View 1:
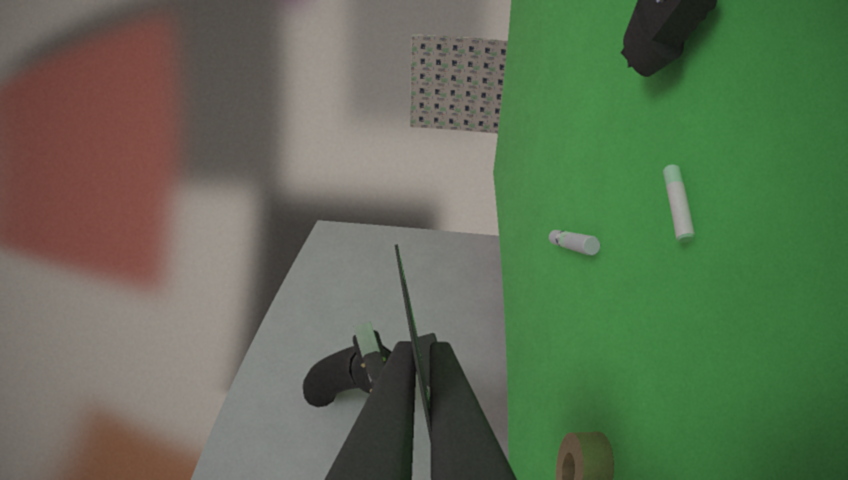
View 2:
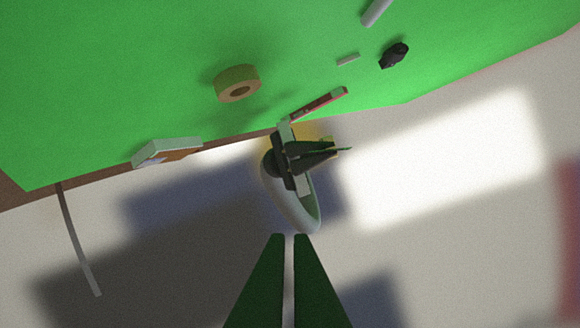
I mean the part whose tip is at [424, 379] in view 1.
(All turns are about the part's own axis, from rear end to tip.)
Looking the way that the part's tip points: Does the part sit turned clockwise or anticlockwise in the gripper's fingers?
anticlockwise

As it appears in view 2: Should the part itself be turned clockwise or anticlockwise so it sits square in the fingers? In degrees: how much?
11 degrees anticlockwise

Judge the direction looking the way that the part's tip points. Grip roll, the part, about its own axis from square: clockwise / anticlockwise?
anticlockwise
